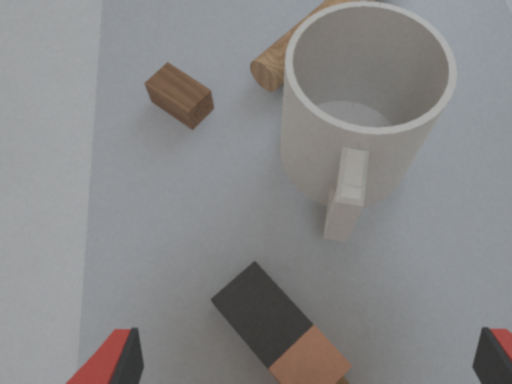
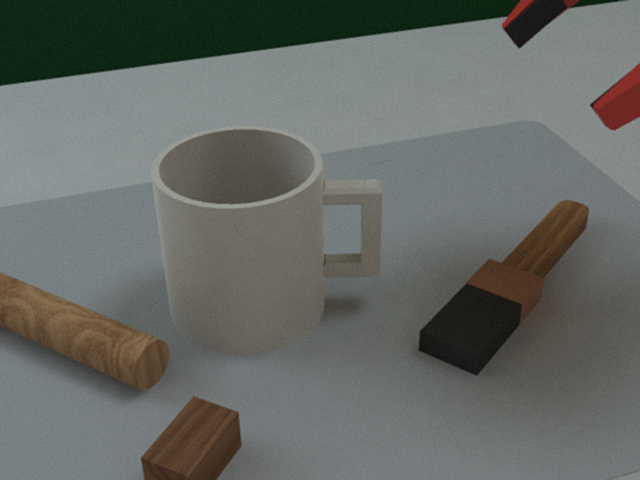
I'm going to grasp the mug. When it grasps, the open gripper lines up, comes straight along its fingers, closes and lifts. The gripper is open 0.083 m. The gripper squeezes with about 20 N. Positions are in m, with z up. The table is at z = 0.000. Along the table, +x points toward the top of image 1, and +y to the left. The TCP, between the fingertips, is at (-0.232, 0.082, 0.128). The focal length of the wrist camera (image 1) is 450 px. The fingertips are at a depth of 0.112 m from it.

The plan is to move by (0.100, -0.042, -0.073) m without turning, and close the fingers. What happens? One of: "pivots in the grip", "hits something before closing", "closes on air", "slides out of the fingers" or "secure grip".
secure grip

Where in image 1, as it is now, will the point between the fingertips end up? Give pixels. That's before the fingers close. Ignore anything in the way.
(370, 148)

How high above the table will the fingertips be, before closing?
0.055 m

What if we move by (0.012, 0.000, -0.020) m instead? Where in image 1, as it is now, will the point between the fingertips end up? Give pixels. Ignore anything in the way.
(300, 312)

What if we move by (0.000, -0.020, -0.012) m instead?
(378, 351)
